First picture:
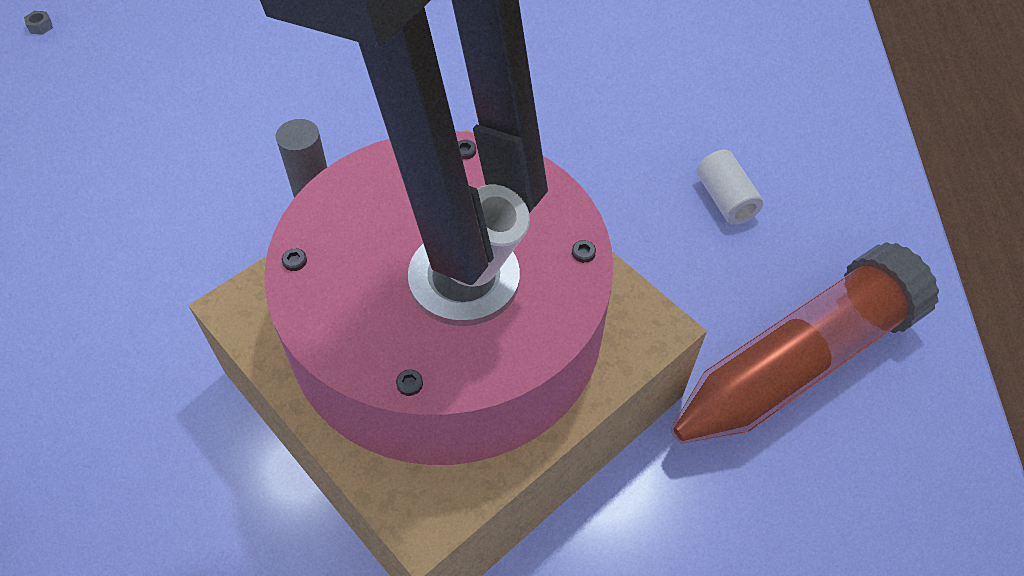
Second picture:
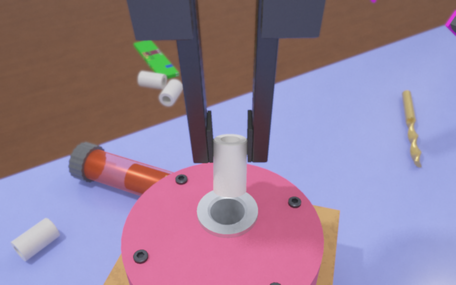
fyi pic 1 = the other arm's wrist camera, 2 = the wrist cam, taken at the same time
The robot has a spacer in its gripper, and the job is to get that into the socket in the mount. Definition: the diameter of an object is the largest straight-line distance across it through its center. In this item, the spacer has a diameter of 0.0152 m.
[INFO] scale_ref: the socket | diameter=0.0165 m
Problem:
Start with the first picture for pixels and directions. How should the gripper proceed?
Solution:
Swing the spacer's tail end 16 degrees left and 13 degrees away from the camera, pivoting on its bottom. Move the spacer 2 mm left and 3 mm away from the camera. Then push it straight in.
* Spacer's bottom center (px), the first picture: (469, 257)
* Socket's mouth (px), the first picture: (463, 272)
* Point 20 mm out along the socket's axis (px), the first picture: (460, 224)
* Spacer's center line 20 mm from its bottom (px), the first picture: (491, 223)
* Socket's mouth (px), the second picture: (227, 209)
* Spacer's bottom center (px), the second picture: (229, 190)
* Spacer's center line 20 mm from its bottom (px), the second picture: (230, 149)
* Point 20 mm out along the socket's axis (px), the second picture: (226, 179)
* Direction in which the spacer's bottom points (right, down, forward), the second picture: [-0.01, 0.94, 0.33]
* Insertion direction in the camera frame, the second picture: [0.01, 0.77, 0.64]
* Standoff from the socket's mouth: 10 mm
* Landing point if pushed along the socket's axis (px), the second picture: (229, 204)
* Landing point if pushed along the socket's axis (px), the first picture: (470, 280)
